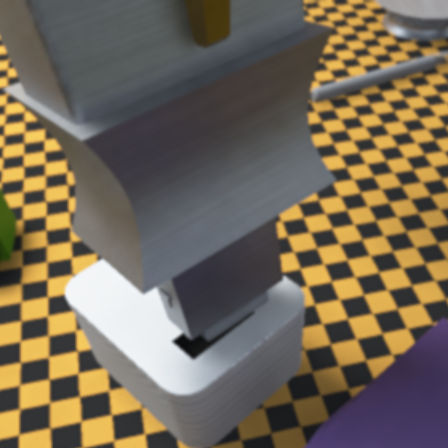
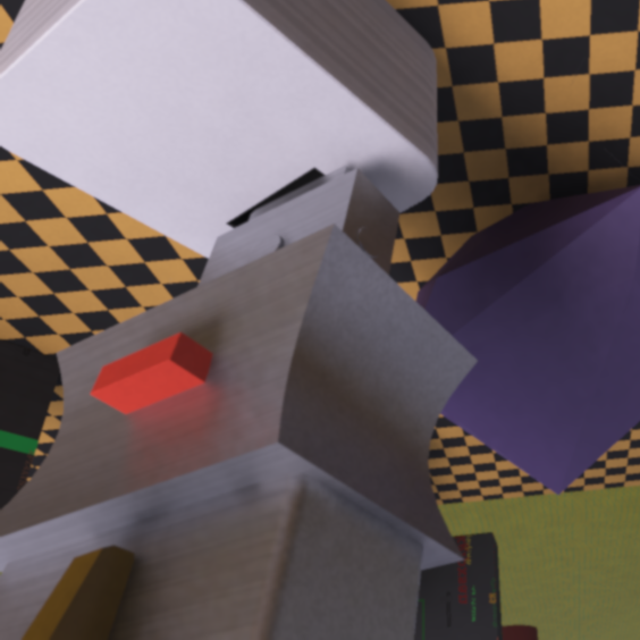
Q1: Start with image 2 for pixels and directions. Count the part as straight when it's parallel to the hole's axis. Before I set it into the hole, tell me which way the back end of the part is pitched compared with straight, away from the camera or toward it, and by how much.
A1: Toward the camera by 5°
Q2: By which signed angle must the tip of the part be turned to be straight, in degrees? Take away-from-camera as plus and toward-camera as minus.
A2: -5°
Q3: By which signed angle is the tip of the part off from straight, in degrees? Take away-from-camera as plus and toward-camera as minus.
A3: +5°
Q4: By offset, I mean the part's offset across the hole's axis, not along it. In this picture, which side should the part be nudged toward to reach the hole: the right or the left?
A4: It should be nudged toward the left.
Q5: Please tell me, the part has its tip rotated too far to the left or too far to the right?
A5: Too far to the right.
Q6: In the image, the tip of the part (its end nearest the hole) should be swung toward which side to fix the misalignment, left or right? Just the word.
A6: left
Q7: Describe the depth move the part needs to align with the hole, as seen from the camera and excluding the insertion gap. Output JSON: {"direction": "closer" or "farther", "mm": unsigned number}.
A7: {"direction": "farther", "mm": 4.2}
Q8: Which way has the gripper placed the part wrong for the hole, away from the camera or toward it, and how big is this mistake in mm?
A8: Toward the camera, 4.2 mm.
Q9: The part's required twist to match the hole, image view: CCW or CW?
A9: CCW
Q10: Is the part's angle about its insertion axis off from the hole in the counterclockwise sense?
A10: No.
